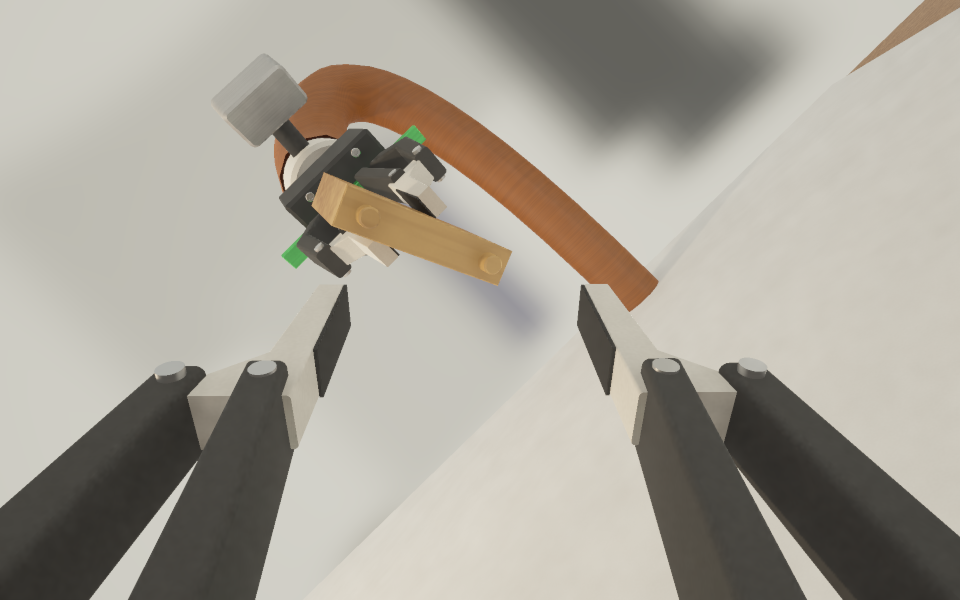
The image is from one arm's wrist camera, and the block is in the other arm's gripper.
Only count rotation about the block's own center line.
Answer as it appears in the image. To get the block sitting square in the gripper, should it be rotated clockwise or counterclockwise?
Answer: Clockwise
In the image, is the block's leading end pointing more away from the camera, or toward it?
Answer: Toward
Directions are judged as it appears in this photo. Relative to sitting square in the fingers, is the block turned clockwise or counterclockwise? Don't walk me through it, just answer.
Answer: Counterclockwise
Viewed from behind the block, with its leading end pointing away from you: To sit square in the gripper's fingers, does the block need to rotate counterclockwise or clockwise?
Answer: Counterclockwise
